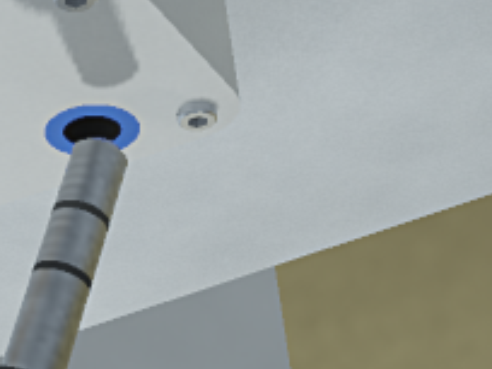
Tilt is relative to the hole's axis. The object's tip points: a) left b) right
b

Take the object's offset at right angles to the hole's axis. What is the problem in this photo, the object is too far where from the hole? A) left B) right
B

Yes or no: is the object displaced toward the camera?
Yes

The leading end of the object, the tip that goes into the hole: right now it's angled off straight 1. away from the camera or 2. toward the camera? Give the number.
1
